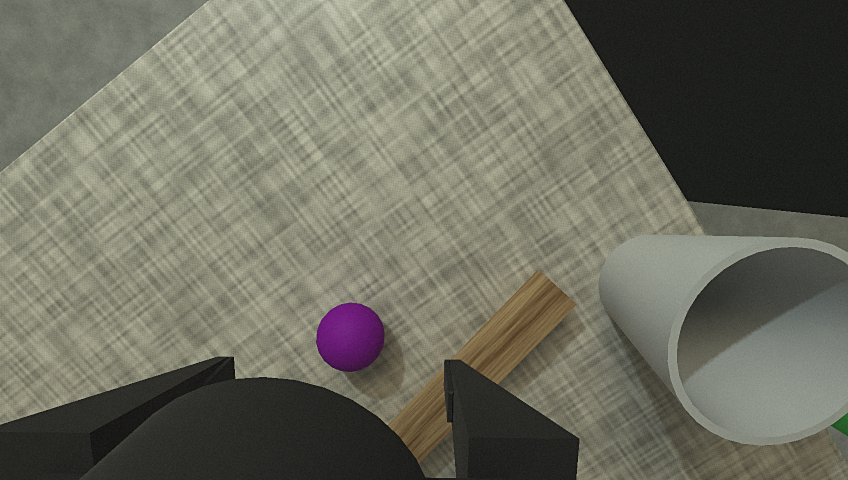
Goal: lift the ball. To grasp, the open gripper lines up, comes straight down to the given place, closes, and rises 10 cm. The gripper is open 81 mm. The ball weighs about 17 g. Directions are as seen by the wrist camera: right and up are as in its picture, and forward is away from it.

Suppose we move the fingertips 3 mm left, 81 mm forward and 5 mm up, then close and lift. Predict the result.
It's held firmly, and lifts cleanly.
